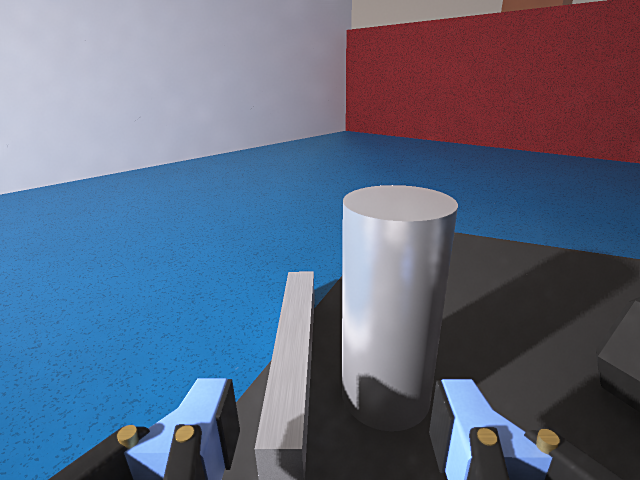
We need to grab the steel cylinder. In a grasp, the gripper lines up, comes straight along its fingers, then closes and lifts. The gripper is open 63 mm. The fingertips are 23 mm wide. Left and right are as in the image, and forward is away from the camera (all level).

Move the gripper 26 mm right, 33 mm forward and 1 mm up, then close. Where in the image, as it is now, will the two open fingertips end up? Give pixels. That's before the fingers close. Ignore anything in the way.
(318, 335) and (476, 335)

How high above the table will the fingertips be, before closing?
52 mm

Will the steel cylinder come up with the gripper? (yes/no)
no

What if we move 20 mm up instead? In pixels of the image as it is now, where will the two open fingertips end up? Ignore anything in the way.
(228, 357) and (438, 358)

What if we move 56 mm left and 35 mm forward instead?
(117, 337) and (269, 337)
